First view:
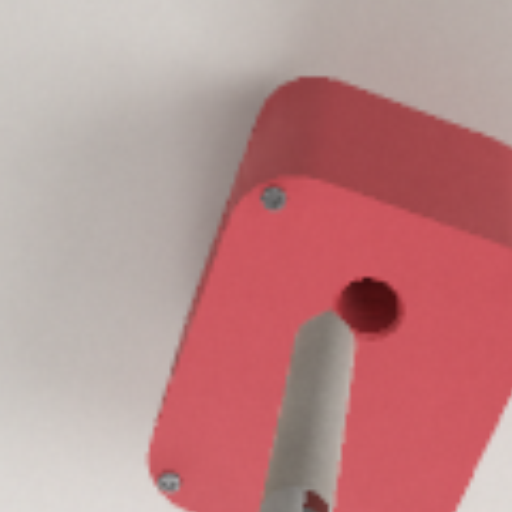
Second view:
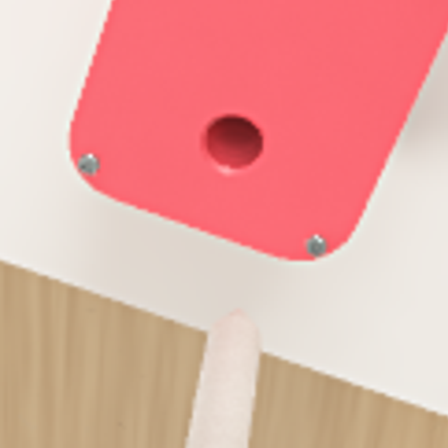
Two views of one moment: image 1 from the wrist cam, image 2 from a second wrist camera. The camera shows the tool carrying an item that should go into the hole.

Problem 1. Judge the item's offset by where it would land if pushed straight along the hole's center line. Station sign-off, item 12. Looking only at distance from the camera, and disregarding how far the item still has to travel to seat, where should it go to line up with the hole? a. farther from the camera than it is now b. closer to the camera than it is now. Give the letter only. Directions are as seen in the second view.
b
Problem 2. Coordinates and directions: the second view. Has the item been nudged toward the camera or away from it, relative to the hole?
Away from it
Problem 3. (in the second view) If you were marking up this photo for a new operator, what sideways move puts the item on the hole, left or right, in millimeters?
Left, 7.6 mm
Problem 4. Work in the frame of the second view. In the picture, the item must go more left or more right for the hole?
More left
